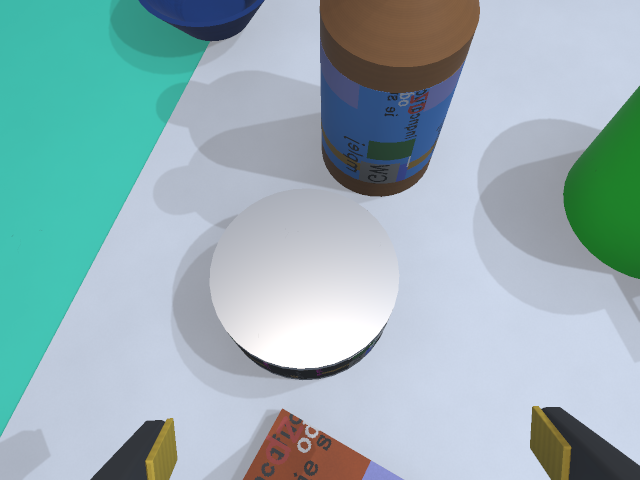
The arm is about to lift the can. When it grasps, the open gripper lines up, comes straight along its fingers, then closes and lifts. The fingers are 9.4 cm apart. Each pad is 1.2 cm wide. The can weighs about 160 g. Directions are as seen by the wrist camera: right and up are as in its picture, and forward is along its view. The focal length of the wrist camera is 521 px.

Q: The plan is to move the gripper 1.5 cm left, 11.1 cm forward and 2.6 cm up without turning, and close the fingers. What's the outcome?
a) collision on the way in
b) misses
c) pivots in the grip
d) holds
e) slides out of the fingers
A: d
